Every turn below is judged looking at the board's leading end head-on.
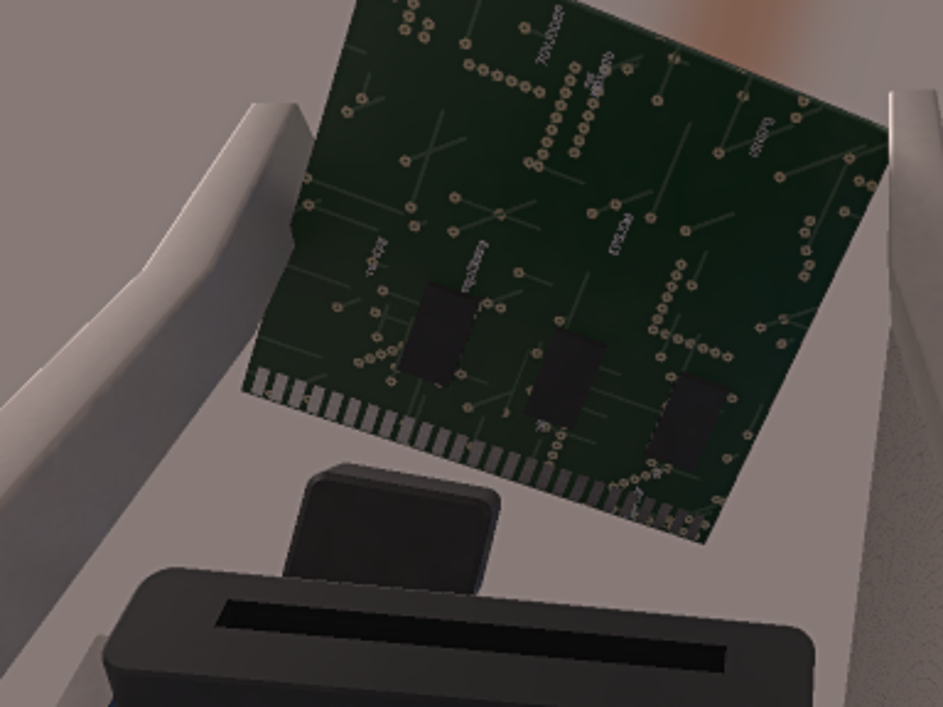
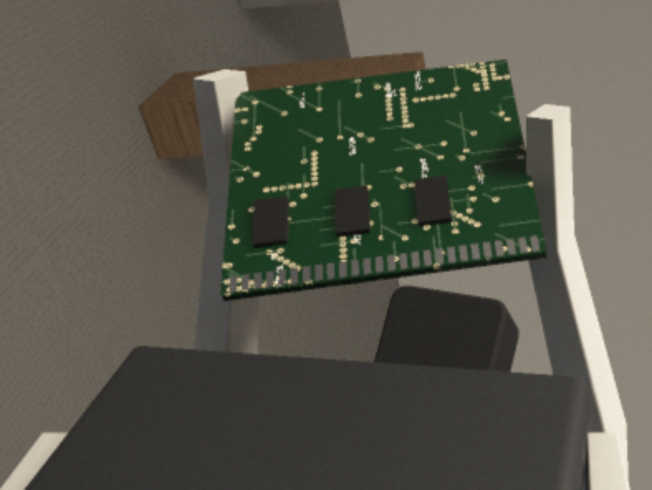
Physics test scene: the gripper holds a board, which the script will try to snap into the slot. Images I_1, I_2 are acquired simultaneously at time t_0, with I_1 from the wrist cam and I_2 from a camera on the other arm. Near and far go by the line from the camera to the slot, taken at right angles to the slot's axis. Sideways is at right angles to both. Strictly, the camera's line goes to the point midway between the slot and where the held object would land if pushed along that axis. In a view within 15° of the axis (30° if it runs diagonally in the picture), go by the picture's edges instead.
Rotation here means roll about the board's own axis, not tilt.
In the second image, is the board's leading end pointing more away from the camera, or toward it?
Toward

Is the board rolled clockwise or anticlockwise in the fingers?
Clockwise
